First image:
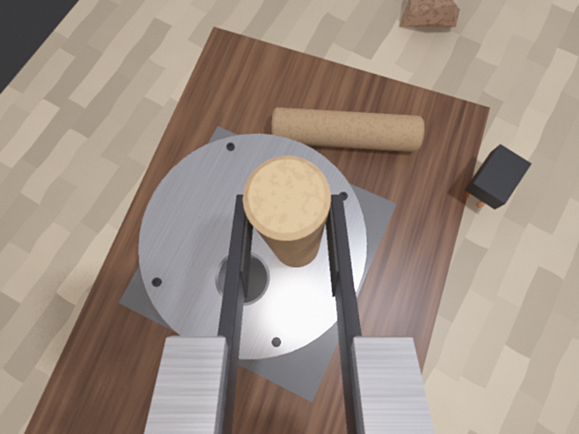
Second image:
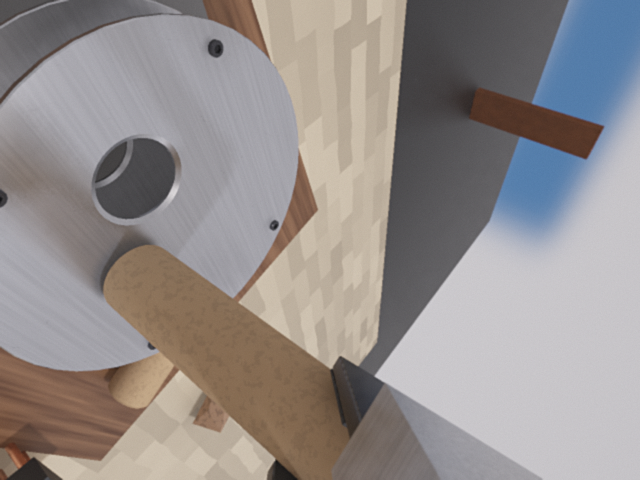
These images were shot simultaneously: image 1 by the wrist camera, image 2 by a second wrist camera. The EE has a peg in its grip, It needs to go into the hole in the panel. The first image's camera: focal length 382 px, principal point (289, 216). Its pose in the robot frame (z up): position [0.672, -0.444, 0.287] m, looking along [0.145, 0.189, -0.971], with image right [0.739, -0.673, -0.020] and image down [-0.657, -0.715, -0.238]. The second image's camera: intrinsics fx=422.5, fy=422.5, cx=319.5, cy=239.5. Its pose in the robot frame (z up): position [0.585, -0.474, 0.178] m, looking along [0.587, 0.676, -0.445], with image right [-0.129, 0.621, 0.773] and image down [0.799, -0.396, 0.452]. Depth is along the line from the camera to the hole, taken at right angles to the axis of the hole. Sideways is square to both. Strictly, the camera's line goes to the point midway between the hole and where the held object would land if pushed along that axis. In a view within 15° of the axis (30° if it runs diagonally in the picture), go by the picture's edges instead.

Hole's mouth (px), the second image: (140, 181)
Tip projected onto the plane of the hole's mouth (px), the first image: (296, 245)
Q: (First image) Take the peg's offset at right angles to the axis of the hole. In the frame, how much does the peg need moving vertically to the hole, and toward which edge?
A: 19 mm, toward the bottom edge
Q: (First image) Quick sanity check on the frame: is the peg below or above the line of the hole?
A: Above
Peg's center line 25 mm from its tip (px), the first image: (295, 238)
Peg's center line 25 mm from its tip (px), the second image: (178, 309)
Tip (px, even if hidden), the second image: (137, 275)
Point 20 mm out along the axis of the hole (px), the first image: (237, 274)
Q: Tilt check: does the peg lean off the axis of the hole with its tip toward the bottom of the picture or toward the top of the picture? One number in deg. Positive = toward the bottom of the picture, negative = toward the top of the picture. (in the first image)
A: -2
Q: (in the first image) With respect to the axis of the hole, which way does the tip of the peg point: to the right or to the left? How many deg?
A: 1° right
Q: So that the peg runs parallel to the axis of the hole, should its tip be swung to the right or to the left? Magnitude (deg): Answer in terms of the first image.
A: 1° left
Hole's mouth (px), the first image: (242, 277)
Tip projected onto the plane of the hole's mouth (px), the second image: (134, 273)
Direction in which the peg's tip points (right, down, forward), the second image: [-0.77, -0.42, 0.47]
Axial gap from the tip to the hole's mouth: 2 mm
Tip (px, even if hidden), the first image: (296, 244)
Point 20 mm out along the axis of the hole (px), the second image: (177, 206)
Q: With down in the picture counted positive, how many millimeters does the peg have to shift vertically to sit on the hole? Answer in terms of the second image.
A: -26 mm
